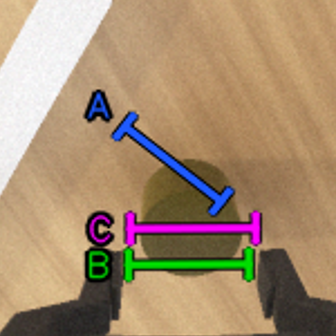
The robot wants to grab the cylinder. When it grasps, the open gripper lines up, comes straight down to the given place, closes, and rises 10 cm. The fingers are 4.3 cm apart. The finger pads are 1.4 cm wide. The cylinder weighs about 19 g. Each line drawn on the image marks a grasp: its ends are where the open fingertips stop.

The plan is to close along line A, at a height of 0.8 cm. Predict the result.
A finger hits the cylinder on the way in.
